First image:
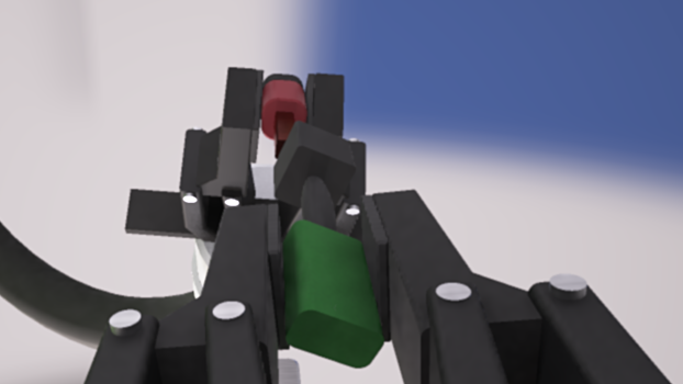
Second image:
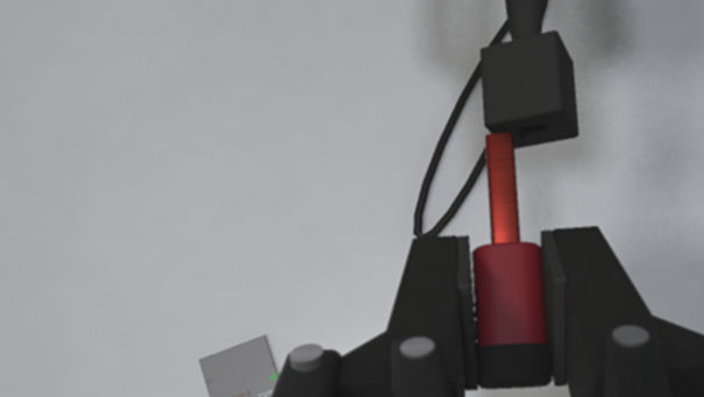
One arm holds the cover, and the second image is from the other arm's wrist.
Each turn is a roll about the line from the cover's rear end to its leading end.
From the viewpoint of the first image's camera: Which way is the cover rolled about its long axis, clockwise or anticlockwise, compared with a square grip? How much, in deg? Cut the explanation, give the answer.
29 degrees clockwise

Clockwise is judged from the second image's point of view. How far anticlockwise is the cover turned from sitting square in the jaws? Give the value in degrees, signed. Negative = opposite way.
29

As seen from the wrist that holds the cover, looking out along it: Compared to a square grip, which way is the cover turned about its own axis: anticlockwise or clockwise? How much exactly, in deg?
29 degrees clockwise

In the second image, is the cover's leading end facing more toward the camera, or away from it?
Toward

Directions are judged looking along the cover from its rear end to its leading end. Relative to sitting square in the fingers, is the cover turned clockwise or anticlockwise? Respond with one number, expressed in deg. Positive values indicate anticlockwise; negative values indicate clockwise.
-29
